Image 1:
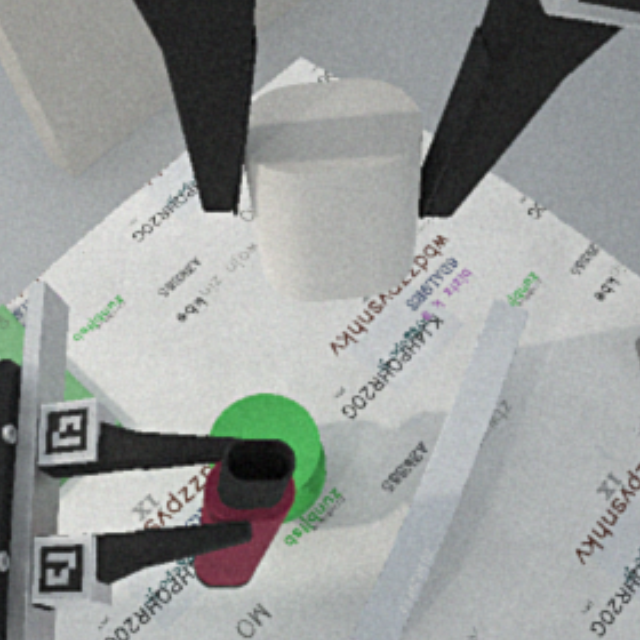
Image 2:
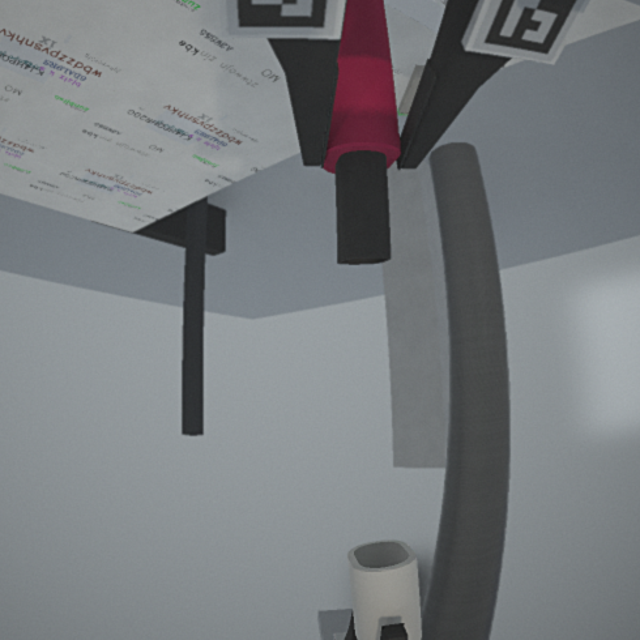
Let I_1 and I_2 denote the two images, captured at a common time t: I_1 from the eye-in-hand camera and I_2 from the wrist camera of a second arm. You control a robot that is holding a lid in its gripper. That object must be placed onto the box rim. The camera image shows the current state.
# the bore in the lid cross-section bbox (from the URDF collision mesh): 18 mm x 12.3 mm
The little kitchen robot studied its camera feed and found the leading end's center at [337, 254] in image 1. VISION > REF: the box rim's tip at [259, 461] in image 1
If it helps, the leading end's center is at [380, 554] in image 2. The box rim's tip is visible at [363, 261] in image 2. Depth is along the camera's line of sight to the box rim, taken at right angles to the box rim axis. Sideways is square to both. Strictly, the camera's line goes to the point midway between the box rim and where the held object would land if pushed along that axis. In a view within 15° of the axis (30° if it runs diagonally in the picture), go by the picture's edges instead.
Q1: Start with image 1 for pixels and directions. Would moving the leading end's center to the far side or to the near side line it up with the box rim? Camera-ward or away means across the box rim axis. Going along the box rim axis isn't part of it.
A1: Near side
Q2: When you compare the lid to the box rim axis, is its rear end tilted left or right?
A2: Left
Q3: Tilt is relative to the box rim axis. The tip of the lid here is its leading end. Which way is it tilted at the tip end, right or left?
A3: right
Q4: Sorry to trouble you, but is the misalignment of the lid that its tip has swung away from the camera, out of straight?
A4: No
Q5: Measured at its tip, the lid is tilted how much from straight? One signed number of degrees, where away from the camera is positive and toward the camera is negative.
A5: -2°
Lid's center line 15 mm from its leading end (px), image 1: [333, 180]
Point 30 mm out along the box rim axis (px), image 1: [275, 411]
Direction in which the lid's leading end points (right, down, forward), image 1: [0.19, 0.51, 0.84]
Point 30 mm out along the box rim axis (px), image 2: [363, 400]
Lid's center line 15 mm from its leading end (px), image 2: [385, 603]
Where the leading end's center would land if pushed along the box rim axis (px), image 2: [388, 263]
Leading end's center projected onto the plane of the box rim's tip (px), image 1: [277, 431]
